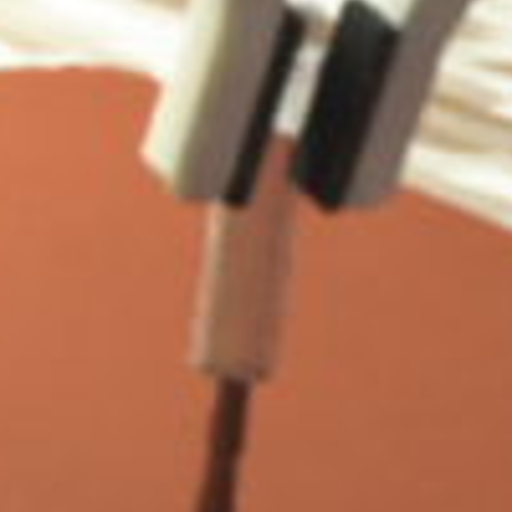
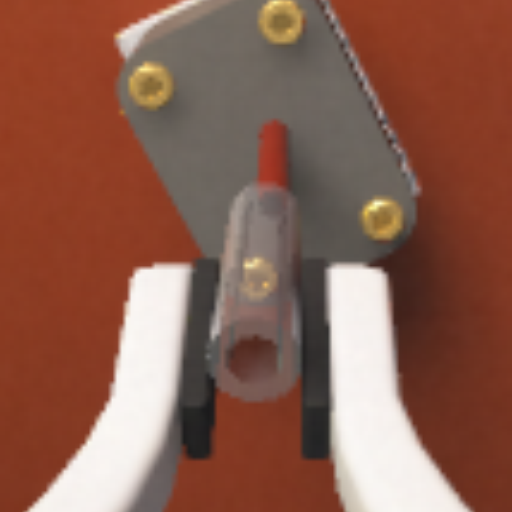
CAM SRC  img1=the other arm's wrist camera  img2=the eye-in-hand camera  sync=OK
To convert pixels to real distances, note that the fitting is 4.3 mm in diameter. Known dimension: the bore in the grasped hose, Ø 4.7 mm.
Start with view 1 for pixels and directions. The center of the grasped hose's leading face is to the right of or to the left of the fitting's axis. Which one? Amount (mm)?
left, 0.2 mm
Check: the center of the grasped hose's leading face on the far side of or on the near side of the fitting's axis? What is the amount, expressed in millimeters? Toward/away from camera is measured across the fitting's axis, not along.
near side, 1.4 mm
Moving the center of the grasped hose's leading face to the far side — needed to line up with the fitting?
yes
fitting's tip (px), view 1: [233, 378]
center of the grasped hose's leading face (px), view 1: [233, 372]
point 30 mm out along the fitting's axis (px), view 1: [281, 68]
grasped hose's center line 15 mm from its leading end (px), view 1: [254, 217]
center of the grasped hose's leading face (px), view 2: [265, 215]
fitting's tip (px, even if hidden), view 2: [273, 203]
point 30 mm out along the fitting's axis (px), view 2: [272, 316]
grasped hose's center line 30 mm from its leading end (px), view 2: [256, 331]
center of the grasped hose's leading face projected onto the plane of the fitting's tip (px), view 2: [265, 212]
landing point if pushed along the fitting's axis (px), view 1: [231, 381]
